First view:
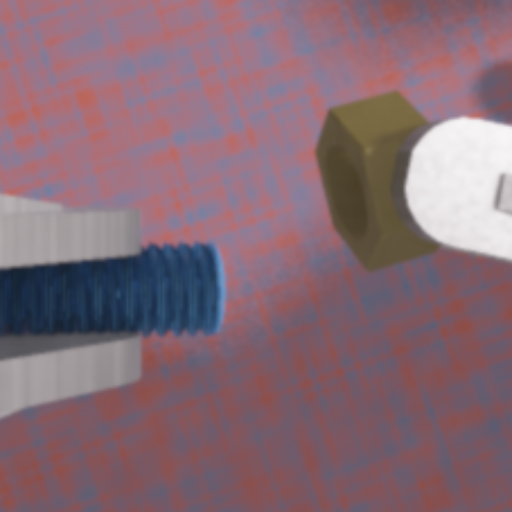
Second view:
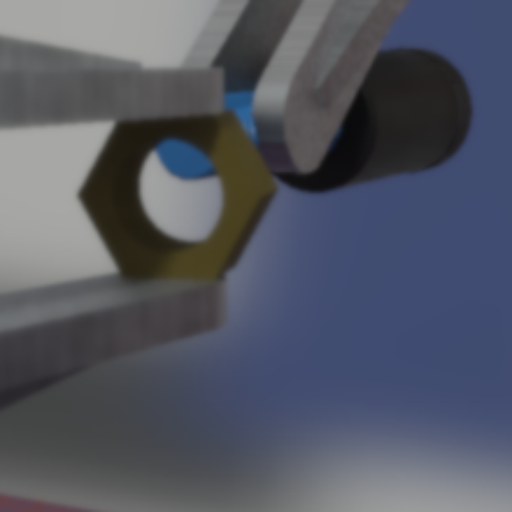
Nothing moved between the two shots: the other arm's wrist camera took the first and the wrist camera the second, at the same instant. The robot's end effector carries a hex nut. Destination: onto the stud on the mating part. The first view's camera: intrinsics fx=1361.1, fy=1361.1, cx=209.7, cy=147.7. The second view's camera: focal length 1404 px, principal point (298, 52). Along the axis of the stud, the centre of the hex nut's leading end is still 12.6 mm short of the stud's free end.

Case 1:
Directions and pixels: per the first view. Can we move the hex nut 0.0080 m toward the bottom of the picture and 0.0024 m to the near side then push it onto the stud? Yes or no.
No. Tilt the hex nut's back end 14 degrees toward the bottom of the picture, pivoting on its leading end. Then make that move, and guide it straight on.

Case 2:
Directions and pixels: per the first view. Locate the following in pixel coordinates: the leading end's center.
(346, 191)

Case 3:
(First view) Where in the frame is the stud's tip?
(214, 288)

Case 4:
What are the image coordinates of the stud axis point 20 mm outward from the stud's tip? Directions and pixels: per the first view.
(439, 282)

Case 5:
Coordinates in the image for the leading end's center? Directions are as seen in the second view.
(191, 187)

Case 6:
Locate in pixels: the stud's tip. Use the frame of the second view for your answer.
(187, 138)

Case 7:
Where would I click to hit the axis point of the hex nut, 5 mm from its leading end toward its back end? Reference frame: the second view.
(173, 193)

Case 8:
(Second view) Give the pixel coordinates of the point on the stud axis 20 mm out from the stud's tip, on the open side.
(58, 155)

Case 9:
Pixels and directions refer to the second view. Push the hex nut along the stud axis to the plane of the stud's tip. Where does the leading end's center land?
(263, 173)

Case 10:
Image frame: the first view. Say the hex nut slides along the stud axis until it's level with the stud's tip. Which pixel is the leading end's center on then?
(205, 192)

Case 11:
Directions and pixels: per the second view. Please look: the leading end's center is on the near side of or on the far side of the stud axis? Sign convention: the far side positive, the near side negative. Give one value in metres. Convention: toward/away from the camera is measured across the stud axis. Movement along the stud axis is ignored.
-0.0073

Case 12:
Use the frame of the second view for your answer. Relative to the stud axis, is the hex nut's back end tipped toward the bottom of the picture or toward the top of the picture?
down

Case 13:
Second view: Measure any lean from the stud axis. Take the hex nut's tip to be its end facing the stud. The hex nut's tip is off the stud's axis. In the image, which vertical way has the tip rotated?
Up
